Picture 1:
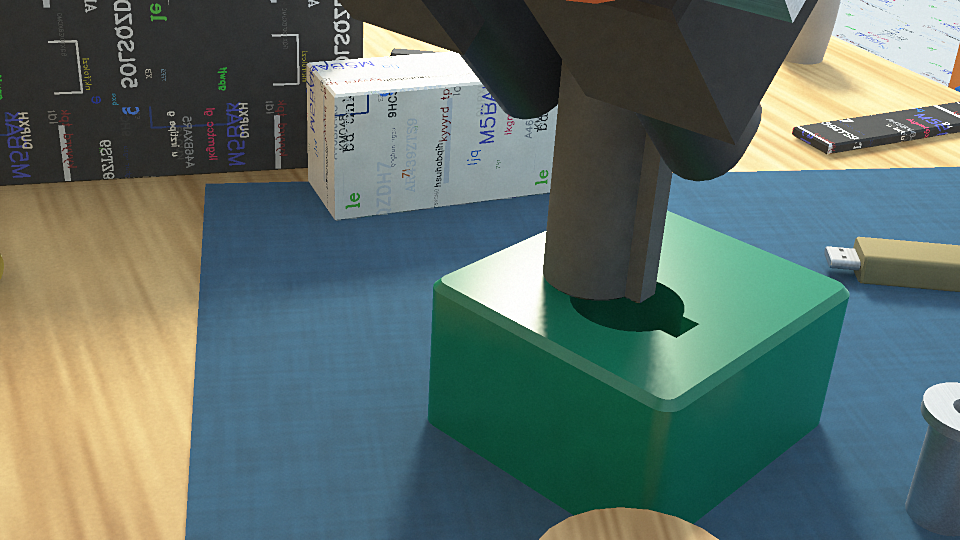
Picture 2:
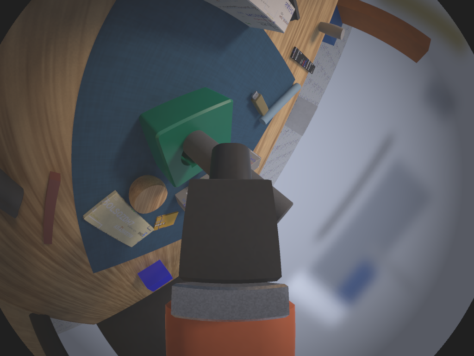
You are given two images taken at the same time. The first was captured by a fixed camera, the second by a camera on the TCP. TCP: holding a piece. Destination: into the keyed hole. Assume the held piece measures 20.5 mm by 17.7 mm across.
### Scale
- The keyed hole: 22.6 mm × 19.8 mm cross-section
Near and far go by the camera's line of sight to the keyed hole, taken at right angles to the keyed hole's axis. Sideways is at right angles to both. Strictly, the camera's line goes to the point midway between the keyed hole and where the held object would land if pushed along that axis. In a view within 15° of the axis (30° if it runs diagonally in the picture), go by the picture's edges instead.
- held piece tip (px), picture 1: (592, 277)
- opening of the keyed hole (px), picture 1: (626, 301)
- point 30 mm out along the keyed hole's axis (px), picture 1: (648, 139)
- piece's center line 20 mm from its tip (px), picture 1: (604, 174)
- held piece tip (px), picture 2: (194, 142)
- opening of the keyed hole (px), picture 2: (193, 153)
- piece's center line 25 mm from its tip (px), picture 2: (219, 164)
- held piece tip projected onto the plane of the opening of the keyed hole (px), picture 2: (193, 142)
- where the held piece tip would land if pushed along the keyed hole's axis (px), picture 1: (591, 278)

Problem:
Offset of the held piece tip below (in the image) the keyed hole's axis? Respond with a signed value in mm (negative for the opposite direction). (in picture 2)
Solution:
-5.9

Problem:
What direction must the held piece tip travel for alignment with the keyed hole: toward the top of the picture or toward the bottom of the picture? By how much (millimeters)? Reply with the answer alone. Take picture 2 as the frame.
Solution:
5.9 mm down

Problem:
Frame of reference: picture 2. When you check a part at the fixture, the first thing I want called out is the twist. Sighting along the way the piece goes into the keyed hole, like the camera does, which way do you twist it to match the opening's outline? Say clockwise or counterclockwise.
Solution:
clockwise

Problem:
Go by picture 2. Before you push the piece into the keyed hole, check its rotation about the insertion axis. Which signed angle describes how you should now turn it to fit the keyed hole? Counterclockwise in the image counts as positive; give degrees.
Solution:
-3°

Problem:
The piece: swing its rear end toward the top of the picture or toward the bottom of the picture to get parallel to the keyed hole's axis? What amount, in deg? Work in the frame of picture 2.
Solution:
0°

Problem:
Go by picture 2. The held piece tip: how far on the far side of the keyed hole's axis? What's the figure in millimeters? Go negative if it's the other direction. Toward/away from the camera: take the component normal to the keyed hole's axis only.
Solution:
-7.4

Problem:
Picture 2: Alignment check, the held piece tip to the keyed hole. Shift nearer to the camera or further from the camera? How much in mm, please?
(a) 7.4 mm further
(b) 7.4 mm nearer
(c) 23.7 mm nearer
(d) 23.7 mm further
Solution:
a

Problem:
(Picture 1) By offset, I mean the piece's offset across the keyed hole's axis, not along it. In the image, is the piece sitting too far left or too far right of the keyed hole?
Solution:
Left

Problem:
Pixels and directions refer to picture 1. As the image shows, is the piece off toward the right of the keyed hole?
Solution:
No
